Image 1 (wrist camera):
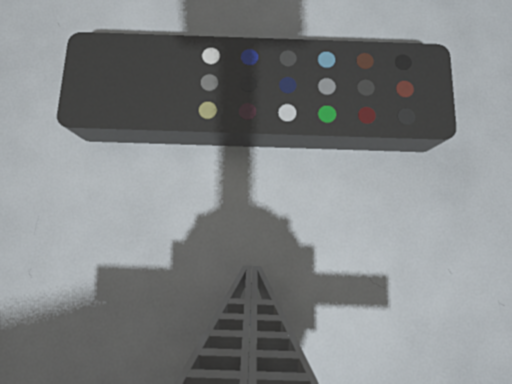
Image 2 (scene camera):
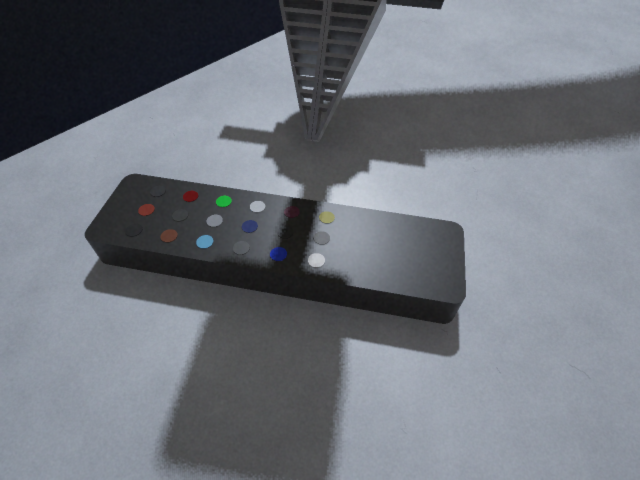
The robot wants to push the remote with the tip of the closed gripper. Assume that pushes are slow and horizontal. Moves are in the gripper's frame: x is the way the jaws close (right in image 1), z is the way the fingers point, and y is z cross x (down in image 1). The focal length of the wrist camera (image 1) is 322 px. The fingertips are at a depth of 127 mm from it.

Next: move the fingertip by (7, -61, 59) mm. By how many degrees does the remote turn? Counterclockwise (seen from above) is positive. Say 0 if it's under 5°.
16
